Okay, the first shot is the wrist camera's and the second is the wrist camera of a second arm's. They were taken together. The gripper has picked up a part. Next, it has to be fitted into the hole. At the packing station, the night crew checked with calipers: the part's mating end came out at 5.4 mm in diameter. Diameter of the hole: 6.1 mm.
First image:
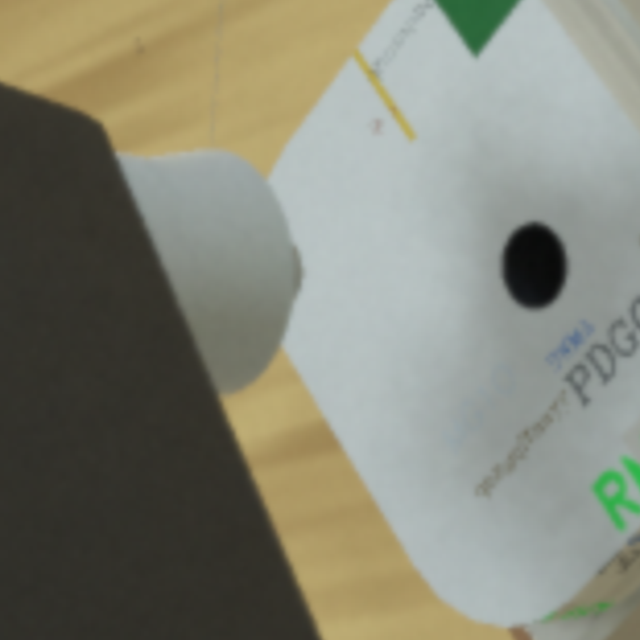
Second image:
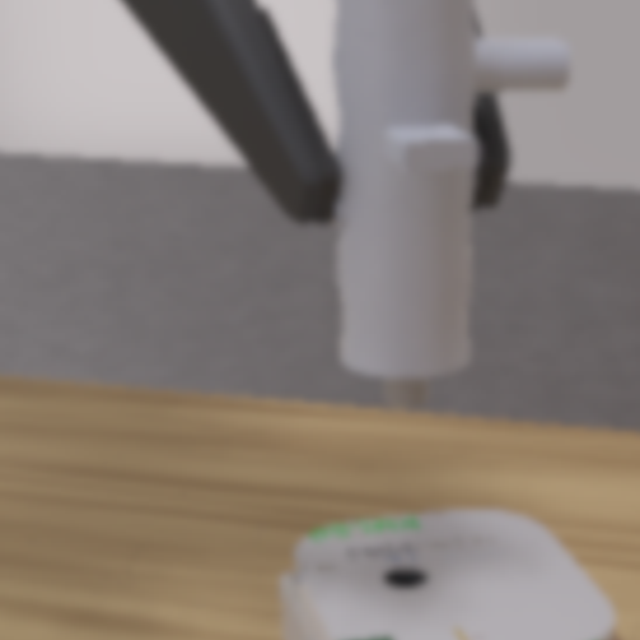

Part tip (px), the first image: (275, 271)
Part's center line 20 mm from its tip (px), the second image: (405, 230)
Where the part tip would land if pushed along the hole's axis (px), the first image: (534, 266)
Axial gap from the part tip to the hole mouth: 24 mm
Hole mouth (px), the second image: (405, 578)
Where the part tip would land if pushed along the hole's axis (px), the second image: (405, 578)
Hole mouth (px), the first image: (534, 266)
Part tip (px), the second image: (405, 401)
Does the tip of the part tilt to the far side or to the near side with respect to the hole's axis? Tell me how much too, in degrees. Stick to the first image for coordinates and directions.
0°
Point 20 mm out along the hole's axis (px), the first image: (322, 270)
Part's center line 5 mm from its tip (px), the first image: (215, 273)
